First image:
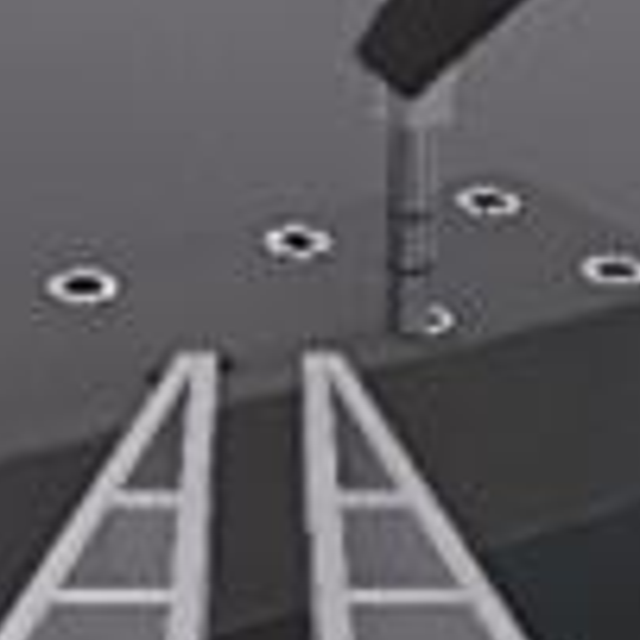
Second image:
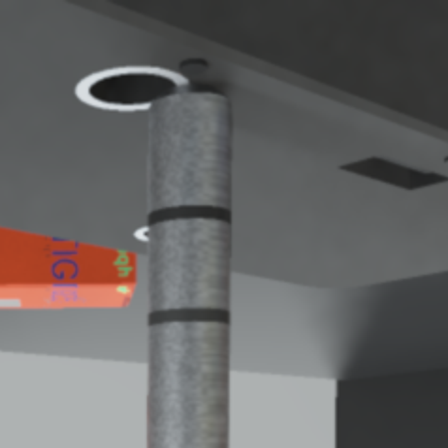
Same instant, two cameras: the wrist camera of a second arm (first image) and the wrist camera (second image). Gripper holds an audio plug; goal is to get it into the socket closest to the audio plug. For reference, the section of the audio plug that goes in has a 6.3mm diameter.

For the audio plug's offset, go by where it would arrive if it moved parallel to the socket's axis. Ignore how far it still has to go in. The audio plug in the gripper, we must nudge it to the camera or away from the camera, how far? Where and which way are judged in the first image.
Away from the camera, 4.2 mm.

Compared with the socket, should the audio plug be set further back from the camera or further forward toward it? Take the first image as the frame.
Further back

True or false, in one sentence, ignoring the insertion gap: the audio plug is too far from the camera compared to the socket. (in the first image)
False, it is not too far from the camera.

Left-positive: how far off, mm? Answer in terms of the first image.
1.5 mm

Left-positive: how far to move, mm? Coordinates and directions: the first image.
-1.5 mm
